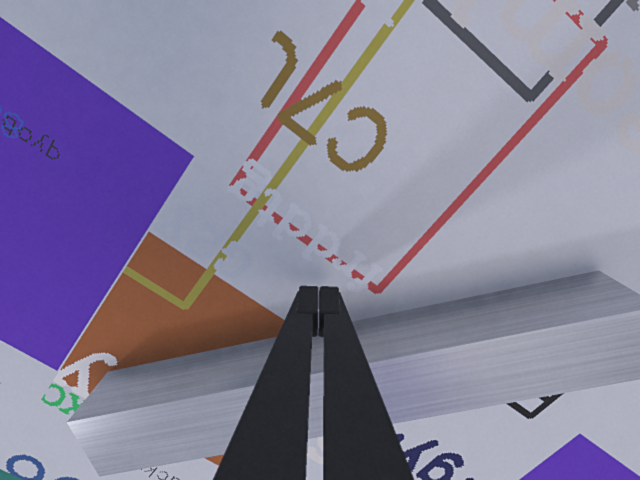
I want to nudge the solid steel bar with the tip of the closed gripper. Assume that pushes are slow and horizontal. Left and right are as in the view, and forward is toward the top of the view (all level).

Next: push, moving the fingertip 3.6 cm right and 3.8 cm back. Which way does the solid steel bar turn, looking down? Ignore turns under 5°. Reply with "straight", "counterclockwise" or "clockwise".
clockwise
